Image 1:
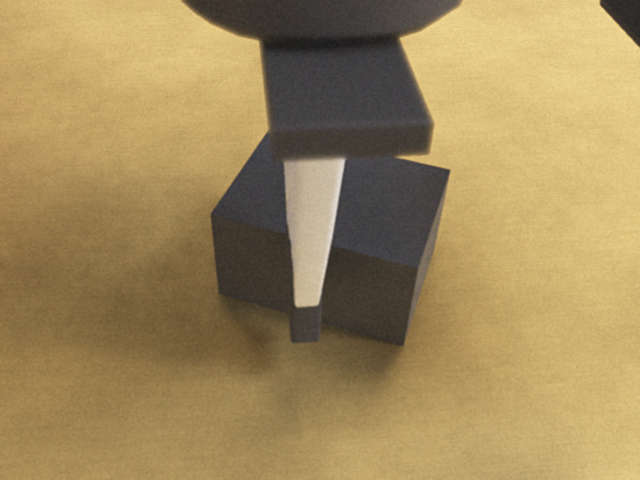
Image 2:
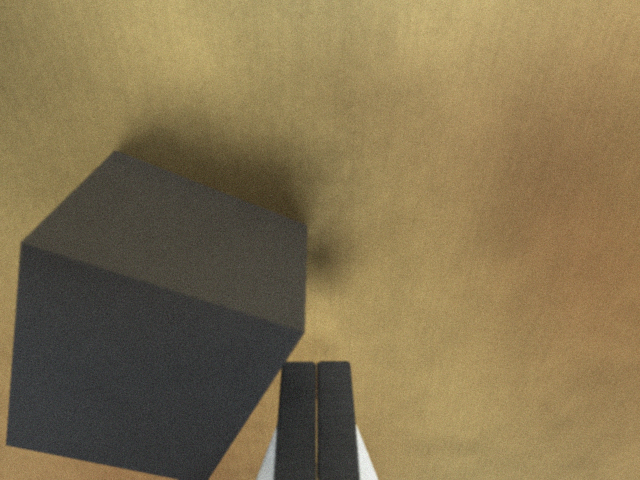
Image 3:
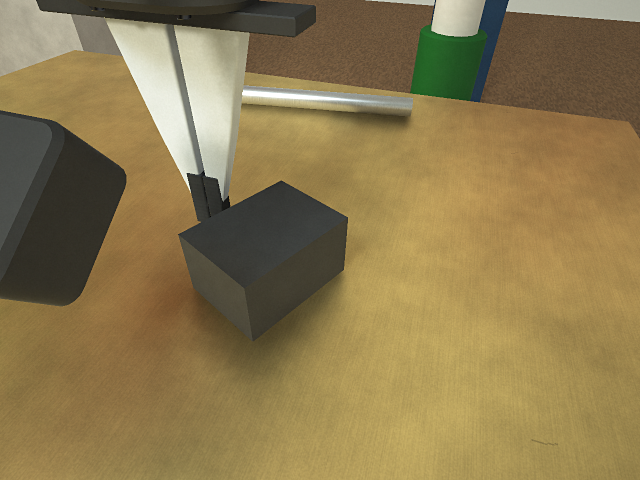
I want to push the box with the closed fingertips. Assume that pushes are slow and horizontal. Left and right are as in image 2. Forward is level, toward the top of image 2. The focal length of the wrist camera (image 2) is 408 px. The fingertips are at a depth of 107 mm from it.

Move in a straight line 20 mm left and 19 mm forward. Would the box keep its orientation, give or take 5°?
No.
